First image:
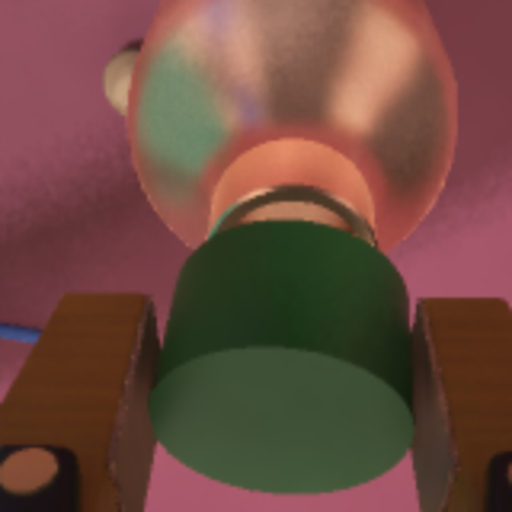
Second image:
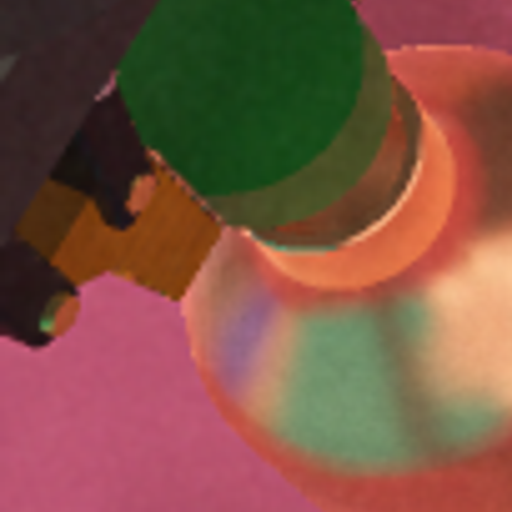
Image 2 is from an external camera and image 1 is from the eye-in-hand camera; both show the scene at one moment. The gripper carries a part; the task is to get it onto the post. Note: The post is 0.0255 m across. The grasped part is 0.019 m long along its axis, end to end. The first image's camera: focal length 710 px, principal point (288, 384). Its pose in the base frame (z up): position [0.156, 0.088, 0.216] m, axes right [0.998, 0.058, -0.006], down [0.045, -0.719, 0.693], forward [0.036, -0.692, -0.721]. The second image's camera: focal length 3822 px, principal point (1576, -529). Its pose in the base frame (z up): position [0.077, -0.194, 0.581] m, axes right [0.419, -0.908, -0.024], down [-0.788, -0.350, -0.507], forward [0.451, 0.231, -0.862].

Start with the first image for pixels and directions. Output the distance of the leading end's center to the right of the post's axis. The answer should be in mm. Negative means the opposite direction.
0

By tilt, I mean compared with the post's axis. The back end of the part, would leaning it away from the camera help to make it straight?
No

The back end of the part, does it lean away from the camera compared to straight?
Yes

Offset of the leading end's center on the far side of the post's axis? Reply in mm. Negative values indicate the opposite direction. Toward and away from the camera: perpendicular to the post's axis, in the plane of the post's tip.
-3

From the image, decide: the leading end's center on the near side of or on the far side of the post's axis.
Near side

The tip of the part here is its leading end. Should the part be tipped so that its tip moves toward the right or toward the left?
Its tip should move toward the left.

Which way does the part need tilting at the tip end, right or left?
Left

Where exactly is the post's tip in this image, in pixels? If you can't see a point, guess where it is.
(292, 265)

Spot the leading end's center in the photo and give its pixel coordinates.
(291, 308)

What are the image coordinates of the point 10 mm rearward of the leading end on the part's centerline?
(285, 369)

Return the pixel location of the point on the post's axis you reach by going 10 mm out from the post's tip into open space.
(291, 308)

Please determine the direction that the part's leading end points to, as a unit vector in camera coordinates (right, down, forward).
[0.07, -0.80, 0.59]

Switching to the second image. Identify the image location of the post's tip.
(321, 154)

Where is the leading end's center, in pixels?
(266, 107)

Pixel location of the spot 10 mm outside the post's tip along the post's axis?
(296, 126)

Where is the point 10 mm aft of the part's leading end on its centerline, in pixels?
(249, 87)

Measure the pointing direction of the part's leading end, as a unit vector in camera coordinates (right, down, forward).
[-0.10, 0.39, 0.91]

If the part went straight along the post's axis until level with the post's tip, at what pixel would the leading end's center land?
(301, 147)

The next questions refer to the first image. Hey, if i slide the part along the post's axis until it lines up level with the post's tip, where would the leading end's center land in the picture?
(291, 249)

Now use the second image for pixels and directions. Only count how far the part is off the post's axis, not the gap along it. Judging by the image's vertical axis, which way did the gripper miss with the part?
Up

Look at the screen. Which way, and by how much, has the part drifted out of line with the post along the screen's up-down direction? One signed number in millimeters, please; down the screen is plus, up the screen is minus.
-1 mm
